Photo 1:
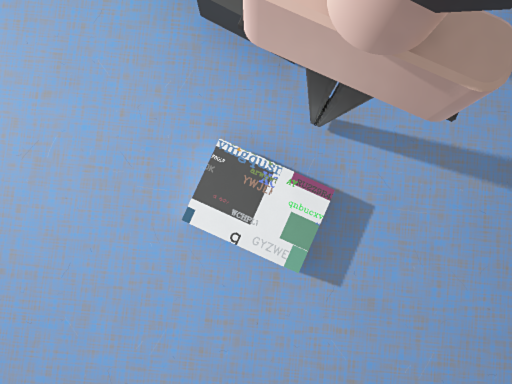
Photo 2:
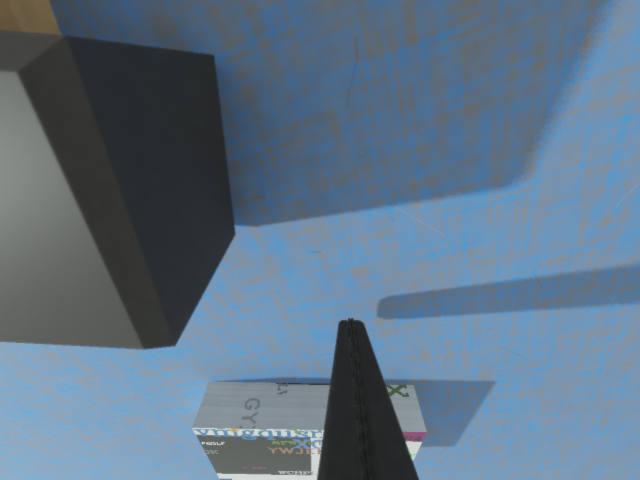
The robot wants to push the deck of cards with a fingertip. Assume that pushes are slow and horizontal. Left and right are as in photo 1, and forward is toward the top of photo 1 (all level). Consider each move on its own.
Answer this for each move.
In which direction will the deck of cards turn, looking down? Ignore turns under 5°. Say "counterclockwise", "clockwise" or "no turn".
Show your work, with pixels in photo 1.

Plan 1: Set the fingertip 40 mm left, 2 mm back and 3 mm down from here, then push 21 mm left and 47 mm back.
Center of mass: (258, 205)
Path: (267, 122) to (241, 180)
Looking along the push, its line passes 21 mm right of the center of mass.
Pushing on the right turns it counterclockwise.
Answer: counterclockwise

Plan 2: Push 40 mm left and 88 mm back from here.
Center of mass: (258, 205)
Path: (317, 119) to (268, 228)
Looking along the push, its line passes 15 mm left of the center of mass.
Pushing on the left turns it clockwise.
Answer: clockwise

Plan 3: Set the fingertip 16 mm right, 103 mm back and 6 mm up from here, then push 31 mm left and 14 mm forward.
Center of mass: (258, 205)
Path: (341, 248) to (301, 229)
Looking along the push, its line passes 4 mm left of the center of mass.
That leaves almost no lever to turn it.
Answer: no turn

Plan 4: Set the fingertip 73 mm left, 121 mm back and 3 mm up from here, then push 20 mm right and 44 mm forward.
Center of mass: (258, 205)
Path: (225, 271) to (251, 214)
Looking along the push, its line passes 2 mm left of the center of mass.
That leaves almost no lever to turn it.
Answer: no turn

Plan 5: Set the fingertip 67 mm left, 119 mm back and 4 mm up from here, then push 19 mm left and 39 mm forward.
Center of mass: (258, 205)
Path: (234, 268) to (209, 218)
Looking along the push, its line passes 38 mm left of the center of mass.
Pushing on the left turns it clockwise.
Answer: clockwise

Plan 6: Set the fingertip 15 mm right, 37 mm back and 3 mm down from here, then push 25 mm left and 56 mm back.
Center of mass: (258, 205)
Path: (335, 165) to (304, 235)
Looking along the push, its line passes 43 mm left of the center of mass.
Pushing on the left turns it clockwise.
Answer: clockwise
